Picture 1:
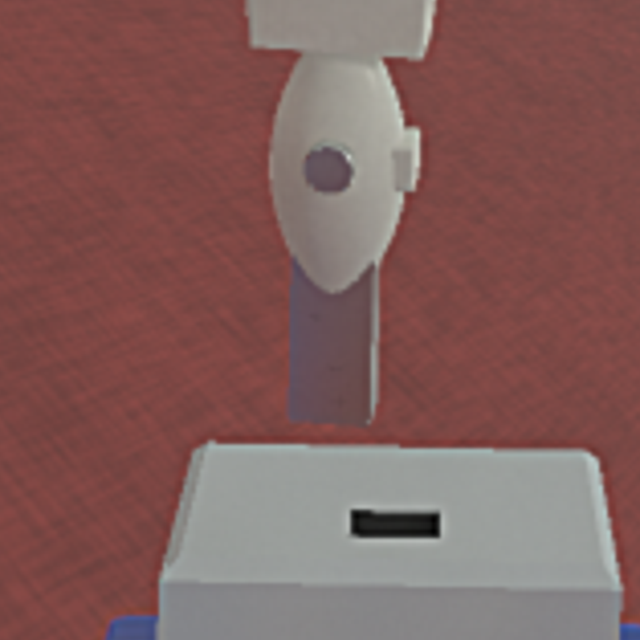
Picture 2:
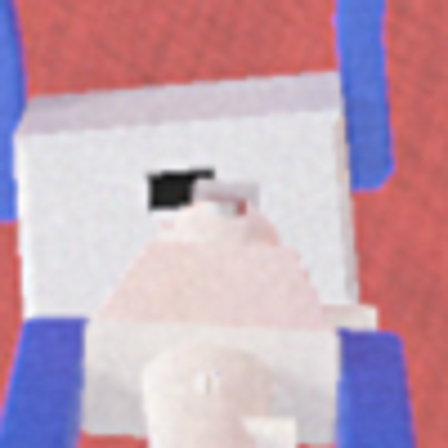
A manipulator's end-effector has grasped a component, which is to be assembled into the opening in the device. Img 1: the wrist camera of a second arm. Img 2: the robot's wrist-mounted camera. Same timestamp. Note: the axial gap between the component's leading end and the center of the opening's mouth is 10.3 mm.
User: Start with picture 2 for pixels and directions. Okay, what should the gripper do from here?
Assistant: Tilt the component's back end 6 degrees away from the camera, pivoting on its leading end. Roll it 7 degrees counterclockwise, as seen from its back end. Move the component 5.0 mm left and 3.0 mm away from the camera. Then push it straight in.
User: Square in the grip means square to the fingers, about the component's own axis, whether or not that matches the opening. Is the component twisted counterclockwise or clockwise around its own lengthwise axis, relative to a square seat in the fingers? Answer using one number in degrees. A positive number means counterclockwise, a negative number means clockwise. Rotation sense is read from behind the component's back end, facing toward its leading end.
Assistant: 0
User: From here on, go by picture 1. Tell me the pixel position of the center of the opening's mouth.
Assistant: [395, 524]
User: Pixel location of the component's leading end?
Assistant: [332, 413]
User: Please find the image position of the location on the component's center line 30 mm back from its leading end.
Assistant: [340, 62]
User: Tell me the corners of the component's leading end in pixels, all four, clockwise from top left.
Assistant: [296, 398], [376, 405], [369, 428], [287, 421]
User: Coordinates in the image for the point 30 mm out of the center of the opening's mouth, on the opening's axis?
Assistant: [408, 168]
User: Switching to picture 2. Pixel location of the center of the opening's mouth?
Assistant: [181, 189]
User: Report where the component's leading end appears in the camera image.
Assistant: [227, 196]
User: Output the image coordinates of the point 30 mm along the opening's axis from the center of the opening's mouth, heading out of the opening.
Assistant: [168, 294]
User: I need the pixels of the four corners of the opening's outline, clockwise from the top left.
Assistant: [146, 172], [213, 166], [216, 206], [148, 211]
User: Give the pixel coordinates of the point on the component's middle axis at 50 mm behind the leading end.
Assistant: [214, 335]
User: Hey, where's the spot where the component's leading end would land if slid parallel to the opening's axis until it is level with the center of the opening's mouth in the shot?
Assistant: [229, 165]
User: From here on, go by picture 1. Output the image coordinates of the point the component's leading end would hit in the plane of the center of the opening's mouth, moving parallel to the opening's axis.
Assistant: [328, 536]
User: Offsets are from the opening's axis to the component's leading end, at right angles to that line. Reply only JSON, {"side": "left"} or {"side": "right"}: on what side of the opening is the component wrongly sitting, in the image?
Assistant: {"side": "left"}
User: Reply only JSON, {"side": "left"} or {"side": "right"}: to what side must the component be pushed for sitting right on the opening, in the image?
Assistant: {"side": "right"}
